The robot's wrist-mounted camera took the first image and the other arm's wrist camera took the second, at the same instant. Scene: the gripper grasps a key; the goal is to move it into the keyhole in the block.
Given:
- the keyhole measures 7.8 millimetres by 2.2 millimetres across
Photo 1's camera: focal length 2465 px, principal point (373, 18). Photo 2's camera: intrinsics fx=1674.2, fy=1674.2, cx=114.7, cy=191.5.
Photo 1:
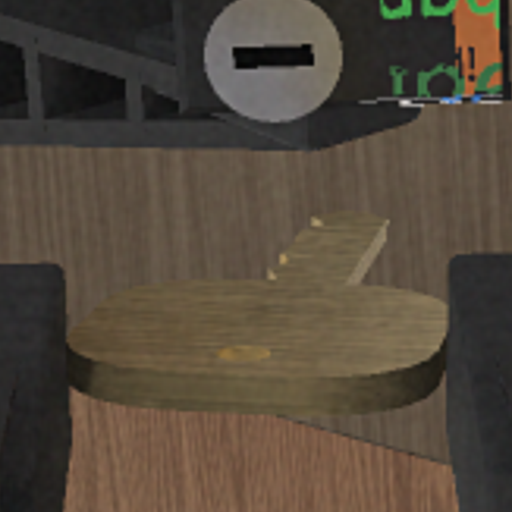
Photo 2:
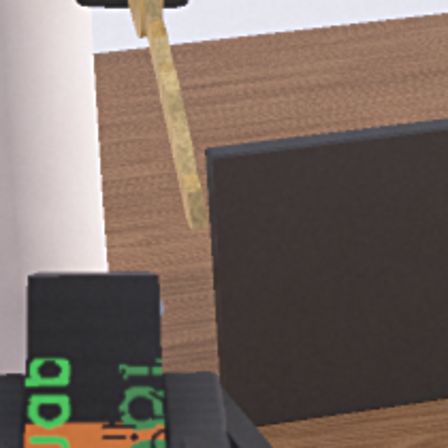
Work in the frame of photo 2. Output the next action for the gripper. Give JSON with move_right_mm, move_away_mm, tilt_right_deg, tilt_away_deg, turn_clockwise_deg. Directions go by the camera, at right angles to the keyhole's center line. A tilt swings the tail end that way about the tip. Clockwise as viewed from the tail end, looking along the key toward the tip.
{"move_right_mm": -11.2, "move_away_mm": -7.7, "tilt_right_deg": 9, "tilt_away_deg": 8, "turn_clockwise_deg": -2}
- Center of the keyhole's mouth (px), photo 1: (273, 56)
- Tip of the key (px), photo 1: (351, 220)
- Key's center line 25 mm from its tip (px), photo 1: (306, 284)
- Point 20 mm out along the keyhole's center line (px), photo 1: (264, 124)
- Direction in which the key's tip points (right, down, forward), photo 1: [0.14, -0.13, 0.98]
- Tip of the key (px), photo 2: (199, 225)
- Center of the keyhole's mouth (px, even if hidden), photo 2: (102, 310)
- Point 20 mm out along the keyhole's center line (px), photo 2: (100, 157)
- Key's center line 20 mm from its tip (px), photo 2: (166, 77)
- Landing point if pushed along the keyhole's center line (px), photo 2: (204, 340)
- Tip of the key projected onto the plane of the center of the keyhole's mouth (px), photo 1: (352, 164)
